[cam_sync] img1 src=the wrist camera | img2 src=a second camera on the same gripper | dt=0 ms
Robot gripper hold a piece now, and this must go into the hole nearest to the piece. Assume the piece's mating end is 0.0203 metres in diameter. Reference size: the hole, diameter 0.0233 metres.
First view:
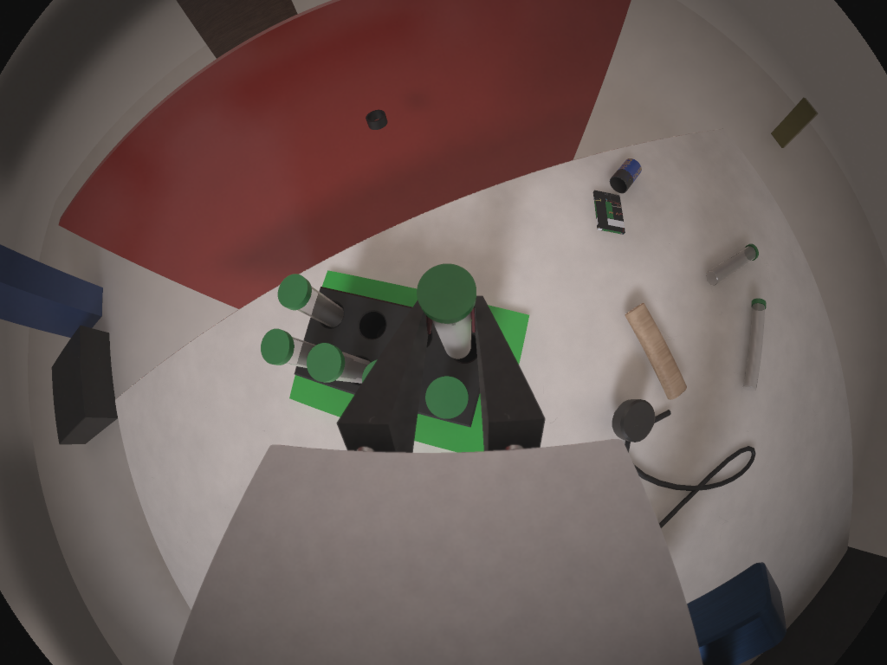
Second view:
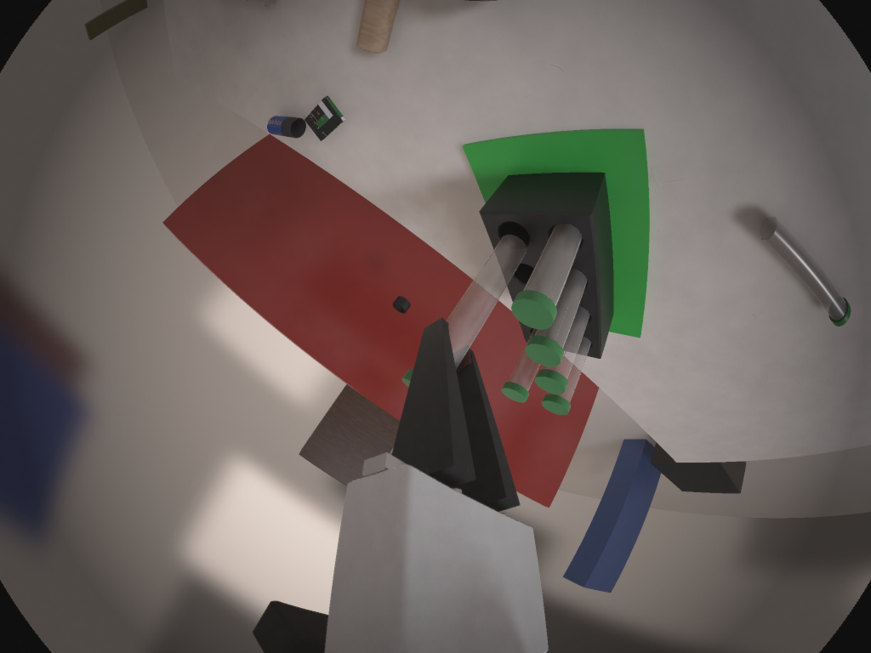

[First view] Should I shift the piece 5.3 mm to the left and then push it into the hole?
Not yet. That move goes the wrong way. Tilt the piece's tail end 2° toward the bottom of the picture, pivoting on its tip. Move the piece 5.3 mm to the right. Then push it straight in.
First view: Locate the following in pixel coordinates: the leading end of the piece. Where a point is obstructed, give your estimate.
(457, 346)
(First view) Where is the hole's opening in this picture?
(464, 347)
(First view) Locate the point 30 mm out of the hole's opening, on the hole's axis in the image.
(464, 341)
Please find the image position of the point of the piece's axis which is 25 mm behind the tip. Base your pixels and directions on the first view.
(456, 339)
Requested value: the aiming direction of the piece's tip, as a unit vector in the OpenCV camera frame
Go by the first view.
[0.08, 0.22, 0.97]
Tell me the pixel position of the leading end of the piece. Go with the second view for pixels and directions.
(514, 244)
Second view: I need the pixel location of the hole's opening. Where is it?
(513, 235)
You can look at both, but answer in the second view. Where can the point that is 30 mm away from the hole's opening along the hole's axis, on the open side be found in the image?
(497, 262)
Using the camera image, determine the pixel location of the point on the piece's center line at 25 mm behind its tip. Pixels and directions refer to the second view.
(499, 267)
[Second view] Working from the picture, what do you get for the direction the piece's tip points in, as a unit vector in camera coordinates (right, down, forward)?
[0.53, -0.76, 0.37]
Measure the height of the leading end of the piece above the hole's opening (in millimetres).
4.1
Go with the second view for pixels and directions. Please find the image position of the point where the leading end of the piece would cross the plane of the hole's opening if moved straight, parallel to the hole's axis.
(516, 241)
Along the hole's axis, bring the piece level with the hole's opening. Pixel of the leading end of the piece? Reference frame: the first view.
(458, 346)
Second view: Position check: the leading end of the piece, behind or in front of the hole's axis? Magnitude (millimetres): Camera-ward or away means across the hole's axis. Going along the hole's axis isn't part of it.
3.7 mm behind
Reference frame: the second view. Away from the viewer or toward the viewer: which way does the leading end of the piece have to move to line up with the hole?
Toward
